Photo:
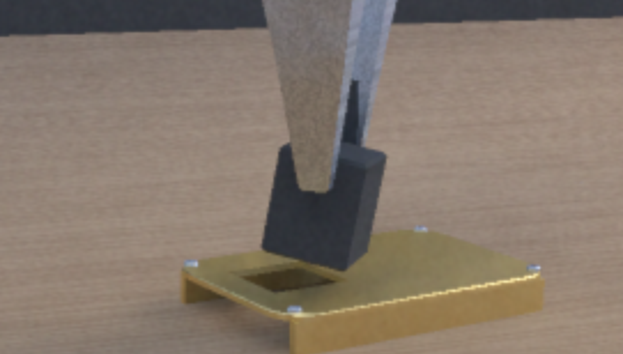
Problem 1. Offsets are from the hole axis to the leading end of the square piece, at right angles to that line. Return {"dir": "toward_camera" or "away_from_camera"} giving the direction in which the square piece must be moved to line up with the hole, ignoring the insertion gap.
{"dir": "away_from_camera"}
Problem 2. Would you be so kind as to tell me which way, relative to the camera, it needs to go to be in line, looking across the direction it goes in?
Away from the camera
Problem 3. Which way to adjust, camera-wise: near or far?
Far.
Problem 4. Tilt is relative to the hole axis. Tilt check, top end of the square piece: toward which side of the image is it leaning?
Right
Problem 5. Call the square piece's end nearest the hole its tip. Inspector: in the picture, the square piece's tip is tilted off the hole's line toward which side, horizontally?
Left
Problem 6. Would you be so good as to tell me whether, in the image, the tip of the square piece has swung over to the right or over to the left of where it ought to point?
It has swung 10° over to the left.
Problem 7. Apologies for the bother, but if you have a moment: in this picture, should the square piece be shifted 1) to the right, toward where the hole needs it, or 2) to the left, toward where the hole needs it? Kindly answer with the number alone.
2
